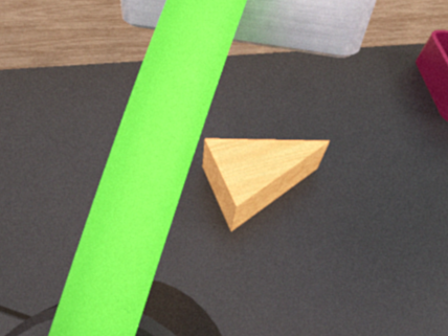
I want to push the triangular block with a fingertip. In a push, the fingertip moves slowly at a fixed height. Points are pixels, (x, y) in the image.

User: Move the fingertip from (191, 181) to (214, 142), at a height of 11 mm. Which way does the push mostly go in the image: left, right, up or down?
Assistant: up

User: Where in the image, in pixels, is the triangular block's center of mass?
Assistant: (254, 174)

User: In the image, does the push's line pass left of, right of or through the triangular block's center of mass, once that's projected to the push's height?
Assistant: Left of it

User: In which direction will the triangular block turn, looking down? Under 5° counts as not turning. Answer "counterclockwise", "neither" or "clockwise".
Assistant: clockwise
